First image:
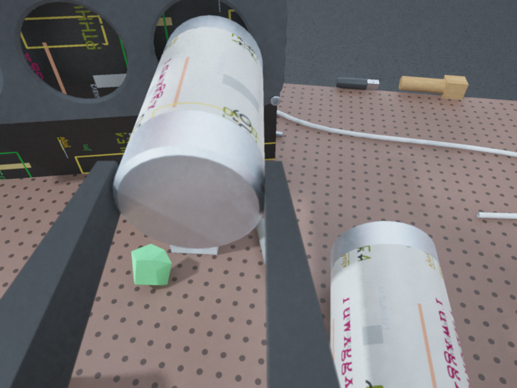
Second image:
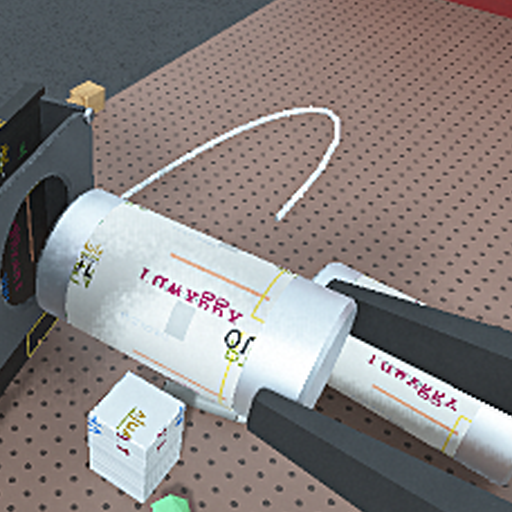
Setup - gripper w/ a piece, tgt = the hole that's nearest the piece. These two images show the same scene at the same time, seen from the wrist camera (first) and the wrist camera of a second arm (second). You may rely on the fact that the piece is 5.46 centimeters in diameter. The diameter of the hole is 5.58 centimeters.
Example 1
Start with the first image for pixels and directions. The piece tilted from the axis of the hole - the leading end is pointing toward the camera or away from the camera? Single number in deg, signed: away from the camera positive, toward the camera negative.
-2.7

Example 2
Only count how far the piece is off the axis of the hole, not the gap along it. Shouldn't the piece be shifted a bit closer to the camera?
Yes

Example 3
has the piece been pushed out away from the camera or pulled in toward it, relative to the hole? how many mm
pushed out away from the camera, 3.4 mm
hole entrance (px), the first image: [203, 49]
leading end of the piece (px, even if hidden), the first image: [214, 64]
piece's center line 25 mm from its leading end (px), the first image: [210, 87]
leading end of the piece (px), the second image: [71, 249]
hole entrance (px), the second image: [39, 242]
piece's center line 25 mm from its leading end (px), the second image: [123, 274]
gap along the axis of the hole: 11.6 mm
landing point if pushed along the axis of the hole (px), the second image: [47, 241]
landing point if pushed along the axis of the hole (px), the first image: [213, 55]
